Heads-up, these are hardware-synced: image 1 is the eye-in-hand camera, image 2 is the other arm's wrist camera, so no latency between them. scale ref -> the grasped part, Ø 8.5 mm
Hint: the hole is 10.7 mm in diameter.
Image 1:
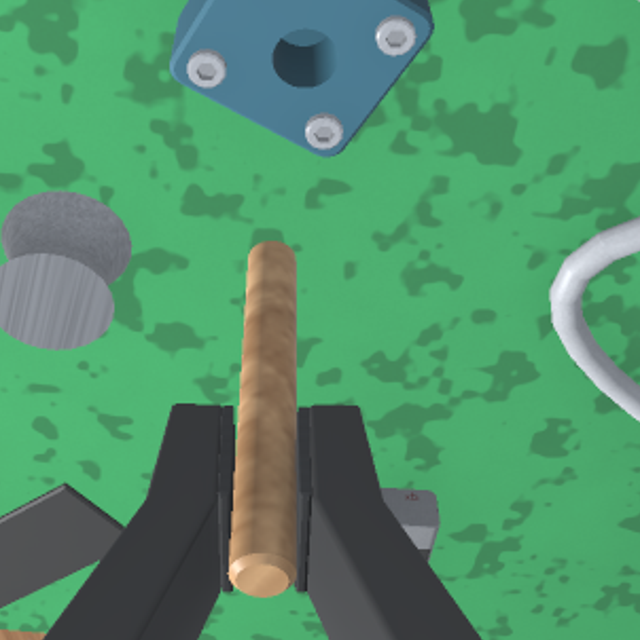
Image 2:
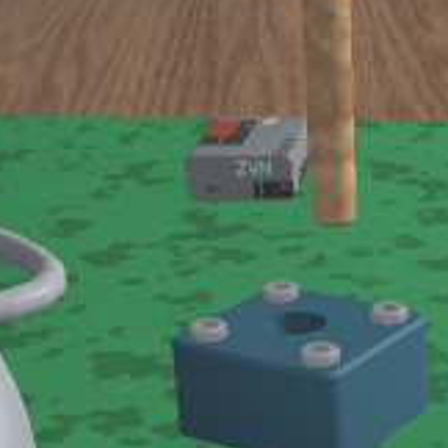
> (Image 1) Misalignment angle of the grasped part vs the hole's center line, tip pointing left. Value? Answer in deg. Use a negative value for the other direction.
-0.6
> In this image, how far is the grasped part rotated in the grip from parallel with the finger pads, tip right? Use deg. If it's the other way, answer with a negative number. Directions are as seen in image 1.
0.9
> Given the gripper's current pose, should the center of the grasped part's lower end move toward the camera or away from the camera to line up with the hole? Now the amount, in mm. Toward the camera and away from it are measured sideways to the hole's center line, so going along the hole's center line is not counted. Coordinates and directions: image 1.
35.8 mm toward
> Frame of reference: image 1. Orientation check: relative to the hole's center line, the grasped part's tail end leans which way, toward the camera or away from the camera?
Toward
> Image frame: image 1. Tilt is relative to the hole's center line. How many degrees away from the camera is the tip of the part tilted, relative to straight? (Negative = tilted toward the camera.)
1.7°
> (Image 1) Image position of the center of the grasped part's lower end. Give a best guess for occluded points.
(272, 256)
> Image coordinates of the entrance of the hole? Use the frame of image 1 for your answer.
(305, 59)
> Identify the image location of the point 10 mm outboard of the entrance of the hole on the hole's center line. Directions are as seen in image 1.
(306, 89)
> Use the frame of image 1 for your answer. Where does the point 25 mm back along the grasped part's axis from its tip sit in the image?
(269, 351)
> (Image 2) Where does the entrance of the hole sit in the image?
(295, 322)
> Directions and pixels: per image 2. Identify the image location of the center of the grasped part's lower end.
(333, 221)
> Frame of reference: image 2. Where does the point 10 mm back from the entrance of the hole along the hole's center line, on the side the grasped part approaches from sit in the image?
(292, 266)
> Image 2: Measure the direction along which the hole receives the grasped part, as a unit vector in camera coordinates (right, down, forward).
[0.03, 0.89, 0.45]
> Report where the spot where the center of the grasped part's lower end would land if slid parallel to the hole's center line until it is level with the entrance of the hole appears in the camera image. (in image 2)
(335, 253)
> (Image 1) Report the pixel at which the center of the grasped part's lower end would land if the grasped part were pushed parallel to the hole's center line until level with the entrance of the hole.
(272, 235)
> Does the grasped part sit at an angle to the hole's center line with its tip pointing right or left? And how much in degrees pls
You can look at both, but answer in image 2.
0.5° left
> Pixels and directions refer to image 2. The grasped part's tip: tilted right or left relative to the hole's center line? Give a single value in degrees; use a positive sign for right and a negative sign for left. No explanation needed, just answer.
-0.5
